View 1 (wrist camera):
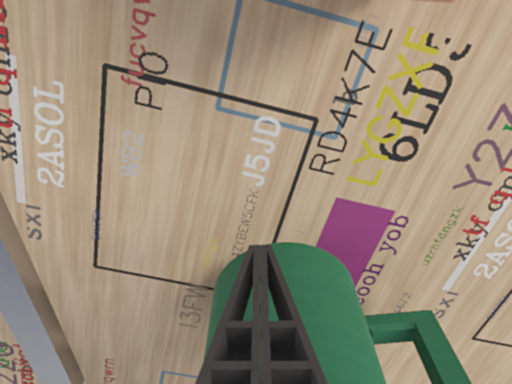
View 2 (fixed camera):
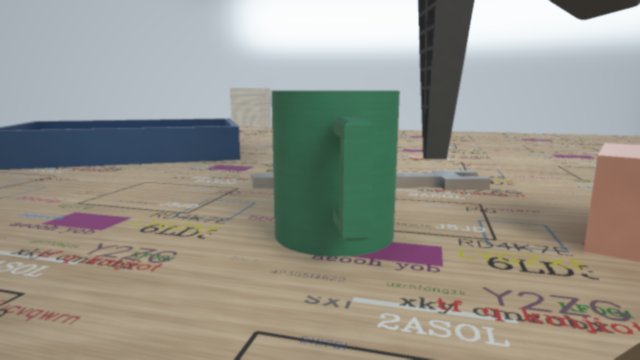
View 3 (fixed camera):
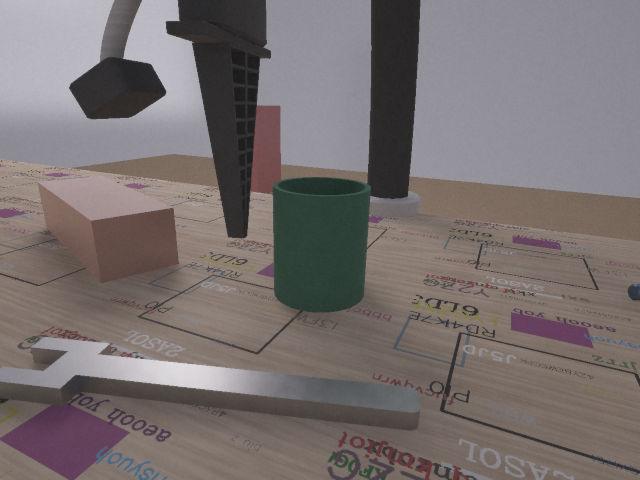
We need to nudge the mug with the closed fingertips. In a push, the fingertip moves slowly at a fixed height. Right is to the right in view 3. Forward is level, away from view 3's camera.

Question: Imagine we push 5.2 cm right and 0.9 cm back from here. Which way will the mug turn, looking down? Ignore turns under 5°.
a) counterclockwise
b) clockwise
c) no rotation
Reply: a
